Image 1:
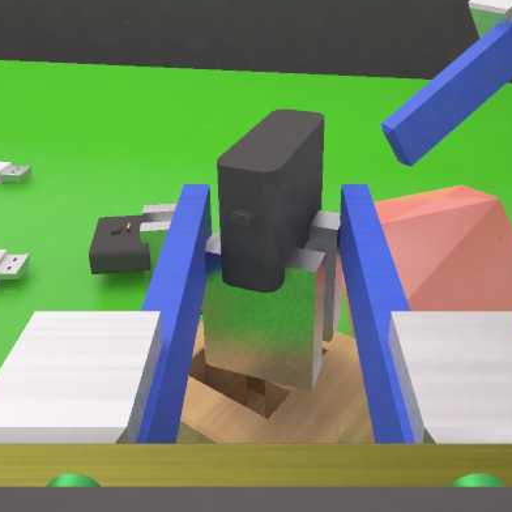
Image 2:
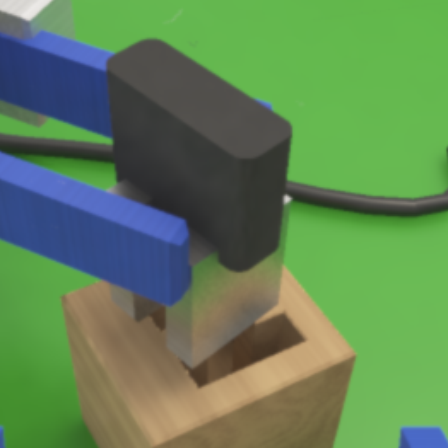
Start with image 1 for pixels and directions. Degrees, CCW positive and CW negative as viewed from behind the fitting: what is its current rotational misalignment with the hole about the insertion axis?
15°
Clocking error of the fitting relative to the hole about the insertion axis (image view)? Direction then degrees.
CCW 15 deg
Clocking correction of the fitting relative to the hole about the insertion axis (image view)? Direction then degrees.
CW 15 deg
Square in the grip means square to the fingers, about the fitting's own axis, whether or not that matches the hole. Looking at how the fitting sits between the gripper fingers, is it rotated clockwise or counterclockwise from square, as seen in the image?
Clockwise
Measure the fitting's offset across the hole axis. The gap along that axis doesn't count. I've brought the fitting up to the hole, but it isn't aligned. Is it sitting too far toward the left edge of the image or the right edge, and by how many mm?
The right edge, 4.7 mm
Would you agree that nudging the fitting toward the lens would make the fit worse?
Yes
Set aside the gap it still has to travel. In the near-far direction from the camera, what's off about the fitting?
It's too near the camera.
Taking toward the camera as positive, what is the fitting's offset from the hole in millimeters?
3.9 mm
